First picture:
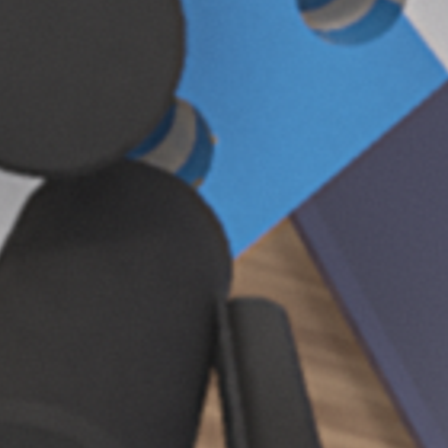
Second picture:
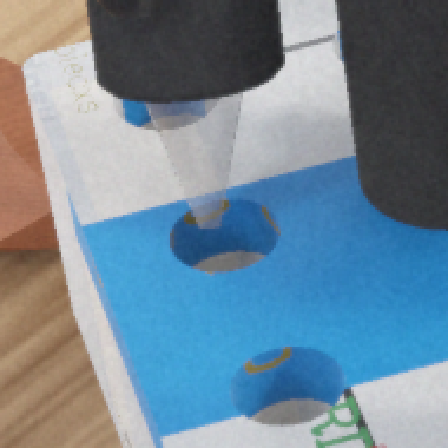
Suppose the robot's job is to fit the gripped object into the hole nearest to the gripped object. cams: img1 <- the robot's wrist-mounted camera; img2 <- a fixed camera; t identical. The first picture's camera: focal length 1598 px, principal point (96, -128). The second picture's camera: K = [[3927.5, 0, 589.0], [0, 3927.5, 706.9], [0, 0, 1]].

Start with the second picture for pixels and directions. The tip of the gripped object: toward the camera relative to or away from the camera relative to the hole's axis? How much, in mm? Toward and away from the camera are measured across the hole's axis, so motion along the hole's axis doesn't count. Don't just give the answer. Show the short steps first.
The second picture: tip at (209, 226), hole at (224, 235)
The first picture: tip at (152, 172), hole at (155, 152)
Let g be the gap along the axis, d the offset away from the second picture's camera, and s the offset to the right in the second picture
s ≈ -1.4 mm
In the second picture it looks 1.2 mm out along the axis: 0.77 g + 0.64 d = 1.2
In the first picture it looks -1.4 mm across the axis (right is positive): -1.0 d + 0.09 s = -1.4
Solving: g = 0.5 mm, d = 1.3 mm
Final answer: Away, 1.3 mm
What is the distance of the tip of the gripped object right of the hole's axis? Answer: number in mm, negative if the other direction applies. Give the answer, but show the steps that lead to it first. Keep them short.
Tip at (209, 226), hole at (224, 235)
Gap along the axis ≈ 0.6 mm
Pushed straight in, it lands at (210, 229)
Its miss has a component of 13.4 px left
Scale that way ≈ 9.35 px/mm
Offset = 13.4 / 9.35 = 1.4 mm
Final answer: -1.4
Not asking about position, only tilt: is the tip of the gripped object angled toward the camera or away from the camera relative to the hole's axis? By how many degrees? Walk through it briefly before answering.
If it were straight, the gripped object would be seen about 50° from end-on
It's seen about 74° from end-on
Its back end leans 74 - 50 = 24° away from the camera, so its tip points toward the camera
Final answer: Toward, 24°
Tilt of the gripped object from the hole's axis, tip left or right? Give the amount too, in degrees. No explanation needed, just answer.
Left, 3°
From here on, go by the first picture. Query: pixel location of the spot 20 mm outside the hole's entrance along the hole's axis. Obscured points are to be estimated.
(205, 220)
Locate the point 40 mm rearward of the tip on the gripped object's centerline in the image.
(65, 414)
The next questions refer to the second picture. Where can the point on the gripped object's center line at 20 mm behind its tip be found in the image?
(187, 43)
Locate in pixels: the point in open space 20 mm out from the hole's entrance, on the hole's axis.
(199, 87)
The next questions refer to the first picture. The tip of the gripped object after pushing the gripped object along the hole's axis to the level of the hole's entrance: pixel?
(151, 170)
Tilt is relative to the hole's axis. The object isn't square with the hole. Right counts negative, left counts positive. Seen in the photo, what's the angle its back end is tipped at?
22°
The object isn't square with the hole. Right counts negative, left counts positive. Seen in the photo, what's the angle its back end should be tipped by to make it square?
-22°
